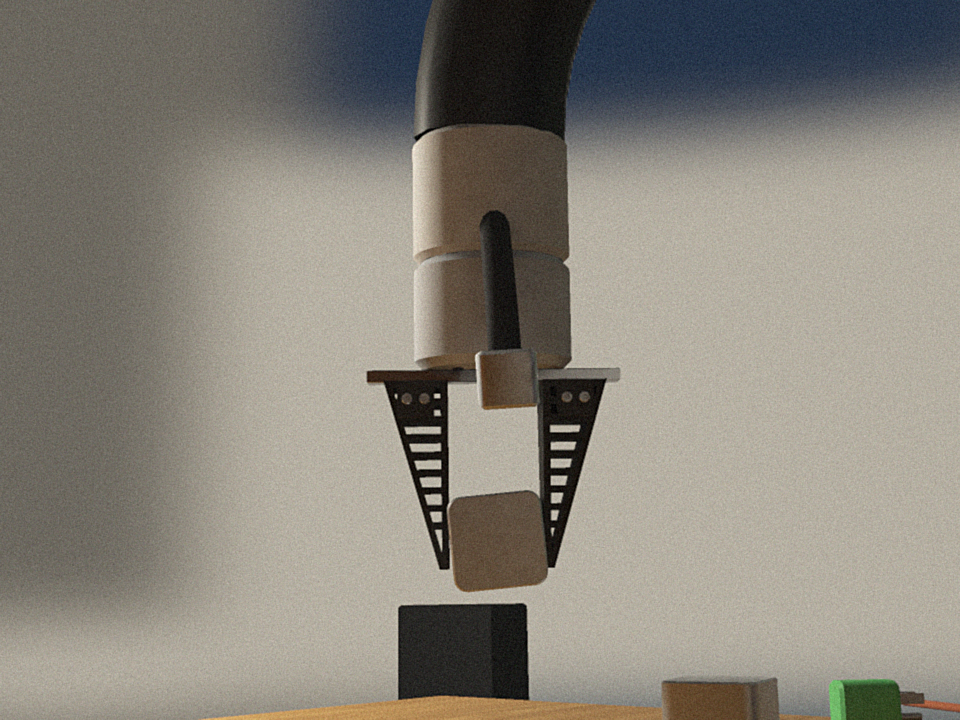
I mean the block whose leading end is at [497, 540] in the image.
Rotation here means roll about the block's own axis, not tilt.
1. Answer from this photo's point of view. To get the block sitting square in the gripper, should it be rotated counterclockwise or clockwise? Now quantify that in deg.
clockwise, 5 deg
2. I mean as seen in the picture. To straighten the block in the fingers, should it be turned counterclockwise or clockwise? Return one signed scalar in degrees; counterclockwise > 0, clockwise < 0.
-5
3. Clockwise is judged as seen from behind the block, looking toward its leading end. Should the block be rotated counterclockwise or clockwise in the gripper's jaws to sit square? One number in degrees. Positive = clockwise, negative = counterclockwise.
-5
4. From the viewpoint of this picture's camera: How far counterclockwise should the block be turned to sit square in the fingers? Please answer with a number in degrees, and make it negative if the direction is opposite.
-5
